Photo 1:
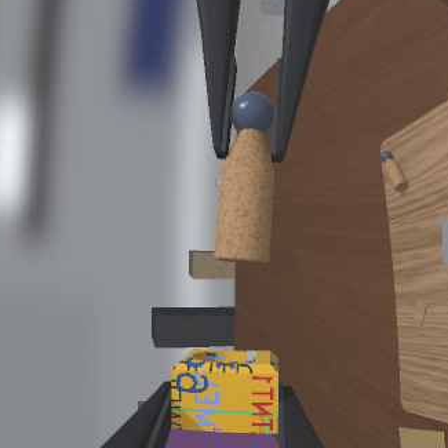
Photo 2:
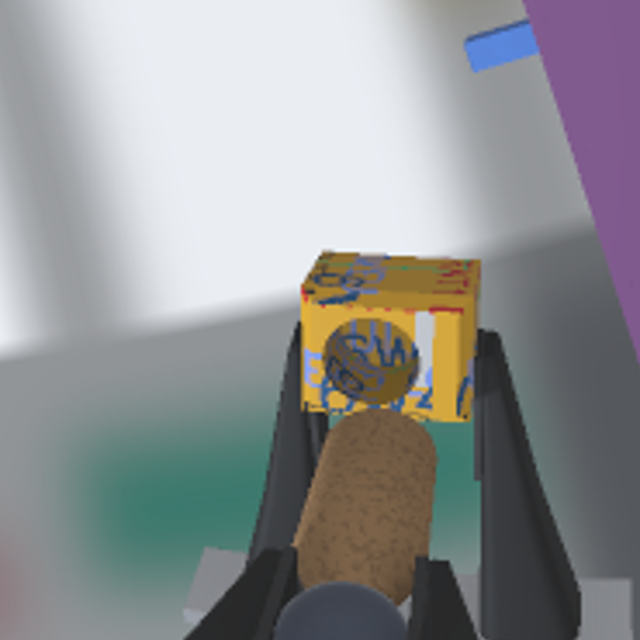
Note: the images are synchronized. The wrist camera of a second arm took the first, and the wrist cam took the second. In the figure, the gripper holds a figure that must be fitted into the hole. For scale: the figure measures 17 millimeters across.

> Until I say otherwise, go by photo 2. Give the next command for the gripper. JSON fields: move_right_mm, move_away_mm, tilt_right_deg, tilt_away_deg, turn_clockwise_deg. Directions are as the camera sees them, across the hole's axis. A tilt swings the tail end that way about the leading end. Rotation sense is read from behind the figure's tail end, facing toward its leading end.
{"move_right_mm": -6.3, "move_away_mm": 0.3, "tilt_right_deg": -3, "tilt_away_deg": 3, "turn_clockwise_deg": 0}
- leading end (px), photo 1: [241, 261]
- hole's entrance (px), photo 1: [220, 356]
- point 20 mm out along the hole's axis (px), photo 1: [221, 294]
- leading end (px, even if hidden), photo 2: [380, 455]
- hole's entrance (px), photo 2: [371, 362]
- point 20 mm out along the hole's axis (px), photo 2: [351, 413]
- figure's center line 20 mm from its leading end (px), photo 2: [367, 521]
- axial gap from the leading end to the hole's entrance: 30.5 mm
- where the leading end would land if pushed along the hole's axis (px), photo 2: [406, 372]
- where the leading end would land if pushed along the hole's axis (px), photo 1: [240, 357]
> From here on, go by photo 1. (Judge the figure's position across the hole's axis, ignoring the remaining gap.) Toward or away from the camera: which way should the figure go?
Away from the camera
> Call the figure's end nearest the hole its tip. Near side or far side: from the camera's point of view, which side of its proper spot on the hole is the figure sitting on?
Near side
